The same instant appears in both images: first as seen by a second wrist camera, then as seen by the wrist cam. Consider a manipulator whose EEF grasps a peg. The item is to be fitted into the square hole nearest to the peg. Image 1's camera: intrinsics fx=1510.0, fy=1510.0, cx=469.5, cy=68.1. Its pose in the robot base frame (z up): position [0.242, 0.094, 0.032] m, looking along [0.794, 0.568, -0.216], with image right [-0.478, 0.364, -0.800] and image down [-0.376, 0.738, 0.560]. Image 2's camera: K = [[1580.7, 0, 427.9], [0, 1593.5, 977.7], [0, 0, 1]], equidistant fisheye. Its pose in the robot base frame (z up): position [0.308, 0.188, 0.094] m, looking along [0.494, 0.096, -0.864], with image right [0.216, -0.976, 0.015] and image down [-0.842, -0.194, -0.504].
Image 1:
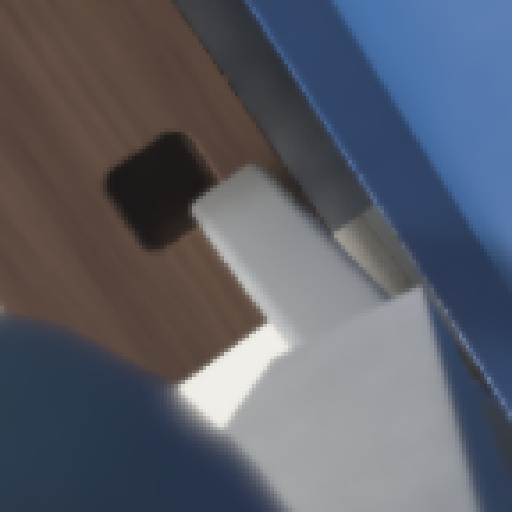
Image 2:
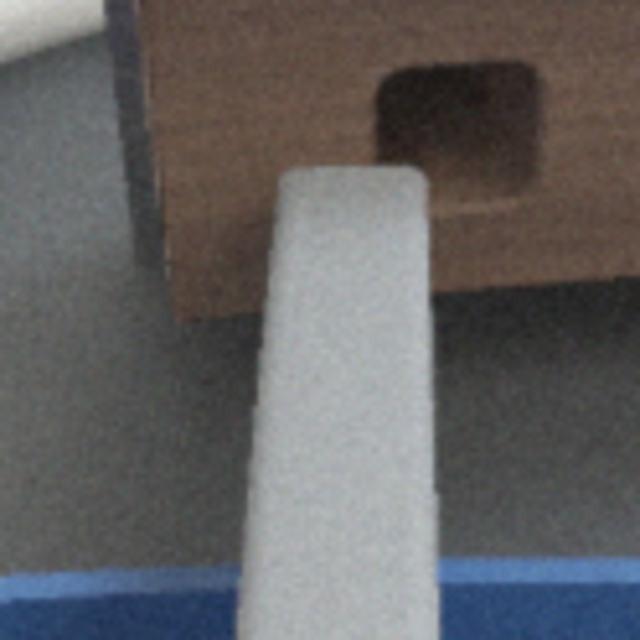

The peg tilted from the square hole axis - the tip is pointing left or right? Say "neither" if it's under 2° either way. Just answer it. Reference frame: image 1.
left
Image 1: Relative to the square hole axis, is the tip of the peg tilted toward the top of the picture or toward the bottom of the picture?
up
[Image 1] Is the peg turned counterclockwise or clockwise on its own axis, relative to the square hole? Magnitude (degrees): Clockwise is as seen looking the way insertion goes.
0°
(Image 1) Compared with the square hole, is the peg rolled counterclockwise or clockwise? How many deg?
0°
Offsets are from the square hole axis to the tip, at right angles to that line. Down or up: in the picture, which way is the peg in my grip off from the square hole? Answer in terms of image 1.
down
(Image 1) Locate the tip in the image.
x=244, y=214
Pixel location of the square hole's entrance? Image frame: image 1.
x=167, y=190
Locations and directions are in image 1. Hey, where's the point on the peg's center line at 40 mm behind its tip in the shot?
x=329, y=314
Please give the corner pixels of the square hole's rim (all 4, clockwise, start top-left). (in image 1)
x=98, y=179, x=180, y=123, x=234, y=201, x=153, y=257
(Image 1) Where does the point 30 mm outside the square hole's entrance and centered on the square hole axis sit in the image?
x=192, y=222
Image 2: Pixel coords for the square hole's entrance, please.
x=457, y=140
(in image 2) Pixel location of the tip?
x=353, y=227
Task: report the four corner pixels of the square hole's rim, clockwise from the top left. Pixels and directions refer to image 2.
x=374, y=75, x=543, y=63, x=534, y=202, x=375, y=216
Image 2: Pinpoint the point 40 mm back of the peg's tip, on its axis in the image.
x=342, y=573
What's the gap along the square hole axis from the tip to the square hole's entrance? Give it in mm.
1.2 mm
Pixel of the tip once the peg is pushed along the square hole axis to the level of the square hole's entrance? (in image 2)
x=350, y=220
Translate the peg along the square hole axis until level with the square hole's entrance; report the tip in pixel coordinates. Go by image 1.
x=243, y=213
